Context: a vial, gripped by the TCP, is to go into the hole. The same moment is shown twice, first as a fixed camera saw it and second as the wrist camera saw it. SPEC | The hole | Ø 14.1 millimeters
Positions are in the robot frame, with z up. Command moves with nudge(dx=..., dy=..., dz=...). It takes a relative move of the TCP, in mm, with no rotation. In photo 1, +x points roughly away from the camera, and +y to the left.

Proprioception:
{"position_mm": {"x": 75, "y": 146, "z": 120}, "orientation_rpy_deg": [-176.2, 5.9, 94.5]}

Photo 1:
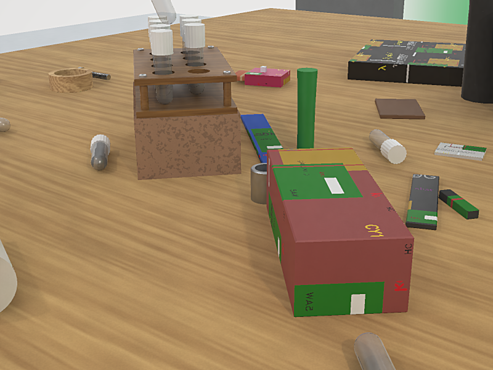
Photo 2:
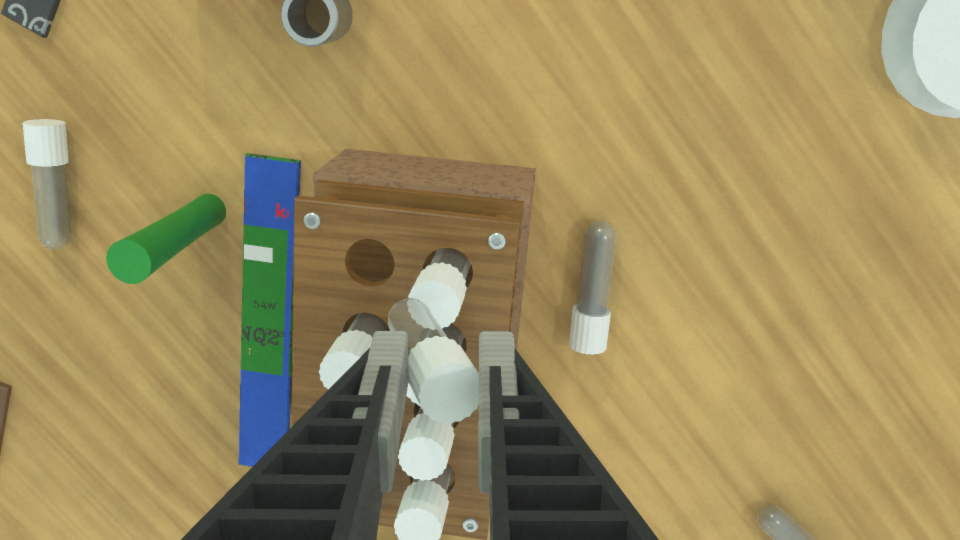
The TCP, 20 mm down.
nudge(dx=0, dy=0, dz=-20)
